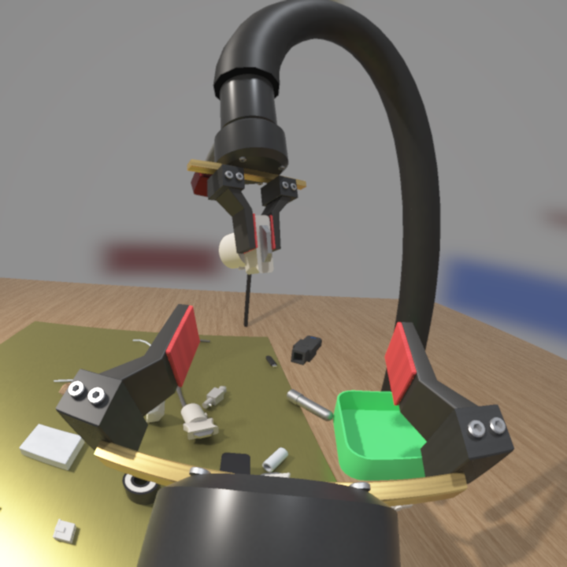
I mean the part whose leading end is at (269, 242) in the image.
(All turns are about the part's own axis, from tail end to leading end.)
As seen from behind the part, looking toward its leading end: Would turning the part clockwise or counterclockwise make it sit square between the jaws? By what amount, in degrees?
Counterclockwise, 3.7°
